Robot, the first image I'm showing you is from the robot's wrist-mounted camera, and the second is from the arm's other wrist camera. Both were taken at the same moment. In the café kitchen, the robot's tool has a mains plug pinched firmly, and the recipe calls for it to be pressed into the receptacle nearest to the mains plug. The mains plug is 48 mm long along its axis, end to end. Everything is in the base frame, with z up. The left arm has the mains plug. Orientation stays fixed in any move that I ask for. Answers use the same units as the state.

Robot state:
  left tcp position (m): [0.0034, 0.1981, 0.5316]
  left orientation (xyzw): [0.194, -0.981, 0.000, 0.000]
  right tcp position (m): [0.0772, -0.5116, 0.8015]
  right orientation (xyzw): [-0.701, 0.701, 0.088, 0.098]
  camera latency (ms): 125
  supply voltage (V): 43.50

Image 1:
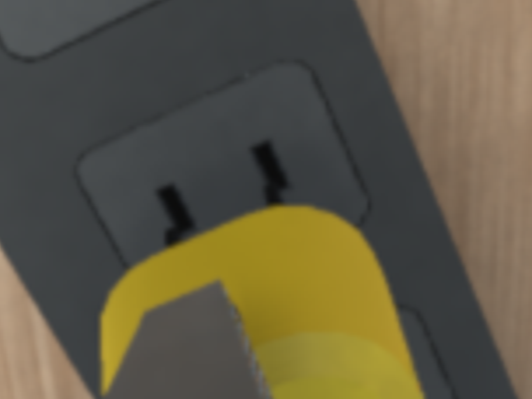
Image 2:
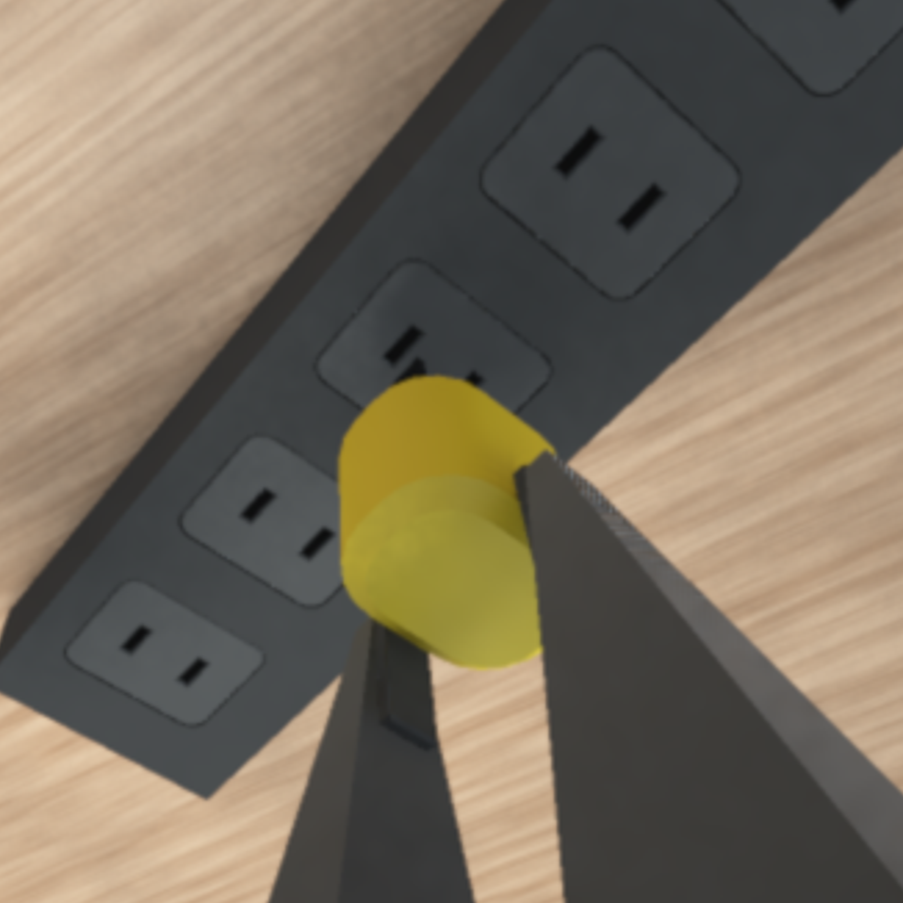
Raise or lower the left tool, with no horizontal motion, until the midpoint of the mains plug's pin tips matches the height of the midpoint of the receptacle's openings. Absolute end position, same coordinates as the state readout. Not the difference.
[0.0034, 0.1981, 0.5227]
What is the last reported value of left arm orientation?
[0.194, -0.981, 0.000, 0.000]
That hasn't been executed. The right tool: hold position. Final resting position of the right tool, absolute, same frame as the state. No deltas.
[0.0772, -0.5116, 0.8015]
